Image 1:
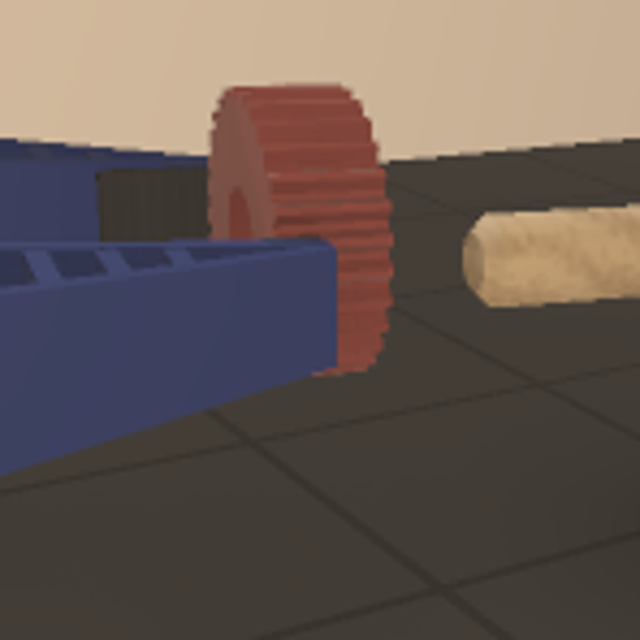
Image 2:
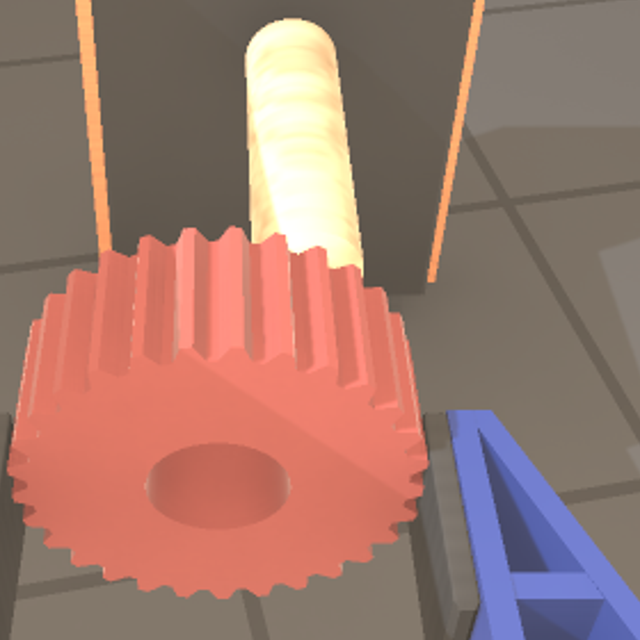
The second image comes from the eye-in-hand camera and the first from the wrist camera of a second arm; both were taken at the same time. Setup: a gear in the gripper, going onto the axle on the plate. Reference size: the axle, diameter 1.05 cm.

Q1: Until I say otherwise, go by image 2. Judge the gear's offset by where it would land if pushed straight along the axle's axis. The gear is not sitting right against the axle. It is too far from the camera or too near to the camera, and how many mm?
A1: Too near to the camera, by 2.8 mm.
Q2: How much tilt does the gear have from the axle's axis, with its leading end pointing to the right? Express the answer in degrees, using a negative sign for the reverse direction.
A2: 0.0
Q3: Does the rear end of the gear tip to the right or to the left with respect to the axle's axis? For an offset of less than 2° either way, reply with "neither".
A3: neither
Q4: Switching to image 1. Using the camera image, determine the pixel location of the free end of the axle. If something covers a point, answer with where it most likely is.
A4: (473, 262)
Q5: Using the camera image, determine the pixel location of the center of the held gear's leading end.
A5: (346, 230)
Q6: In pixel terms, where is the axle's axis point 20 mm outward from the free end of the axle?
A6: (301, 274)
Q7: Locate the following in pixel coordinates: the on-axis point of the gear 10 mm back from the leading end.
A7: (260, 235)
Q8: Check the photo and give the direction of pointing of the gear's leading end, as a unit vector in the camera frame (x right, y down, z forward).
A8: [0.91, -0.12, 0.40]
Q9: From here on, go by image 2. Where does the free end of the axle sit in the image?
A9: (309, 287)
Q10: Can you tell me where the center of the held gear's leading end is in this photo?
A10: (218, 368)
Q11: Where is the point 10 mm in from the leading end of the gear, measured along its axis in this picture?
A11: (218, 464)
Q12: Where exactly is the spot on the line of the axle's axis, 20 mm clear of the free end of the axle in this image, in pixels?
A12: (323, 459)
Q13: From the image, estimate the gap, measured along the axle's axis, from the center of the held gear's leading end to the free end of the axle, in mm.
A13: 12.2 mm
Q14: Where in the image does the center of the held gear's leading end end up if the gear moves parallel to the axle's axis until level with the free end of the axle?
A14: (217, 269)
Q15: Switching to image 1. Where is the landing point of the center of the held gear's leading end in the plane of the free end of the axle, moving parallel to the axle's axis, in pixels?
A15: (446, 224)
